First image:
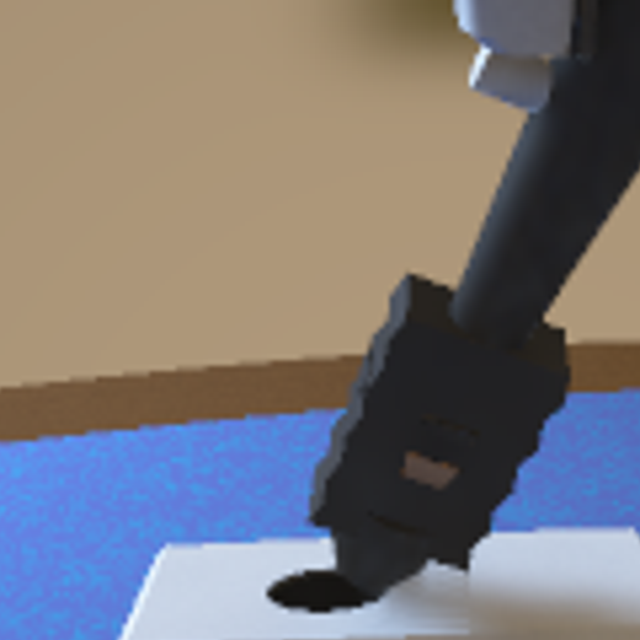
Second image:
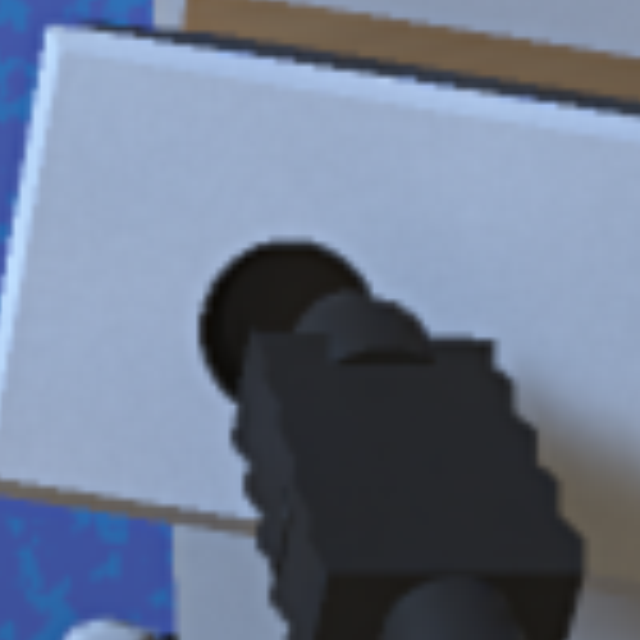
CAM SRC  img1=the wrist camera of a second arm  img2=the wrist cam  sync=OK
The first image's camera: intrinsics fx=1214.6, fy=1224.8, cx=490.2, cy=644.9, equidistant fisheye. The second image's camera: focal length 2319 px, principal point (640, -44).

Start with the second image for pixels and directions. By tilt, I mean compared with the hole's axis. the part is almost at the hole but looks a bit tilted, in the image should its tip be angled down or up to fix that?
its tip should be angled down.

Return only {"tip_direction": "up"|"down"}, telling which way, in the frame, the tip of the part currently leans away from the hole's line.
{"tip_direction": "up"}

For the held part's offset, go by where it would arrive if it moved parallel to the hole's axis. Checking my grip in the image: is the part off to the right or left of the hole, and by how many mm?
Right, 3.9 mm

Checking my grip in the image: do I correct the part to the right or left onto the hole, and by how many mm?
Left, 3.9 mm

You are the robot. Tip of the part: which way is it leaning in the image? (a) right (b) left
b

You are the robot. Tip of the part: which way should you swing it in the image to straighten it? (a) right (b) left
a

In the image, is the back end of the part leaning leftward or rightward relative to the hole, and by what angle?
Rightward, 17°
